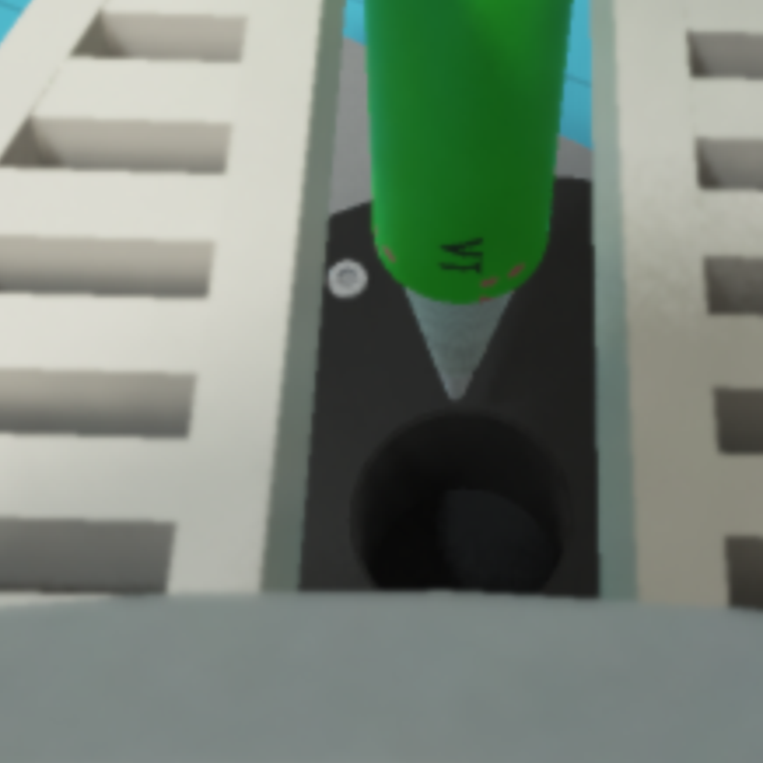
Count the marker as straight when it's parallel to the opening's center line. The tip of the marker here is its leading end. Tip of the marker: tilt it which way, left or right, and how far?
2° to the right

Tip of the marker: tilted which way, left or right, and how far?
2° to the left

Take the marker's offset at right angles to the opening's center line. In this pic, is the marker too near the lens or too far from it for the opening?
Too far

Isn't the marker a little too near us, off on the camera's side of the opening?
No

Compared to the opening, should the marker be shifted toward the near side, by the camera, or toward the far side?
Toward the near side, 8 mm.

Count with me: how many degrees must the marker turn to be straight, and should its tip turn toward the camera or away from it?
8 degrees, away from the camera.

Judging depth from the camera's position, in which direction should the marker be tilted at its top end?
Toward the camera's position
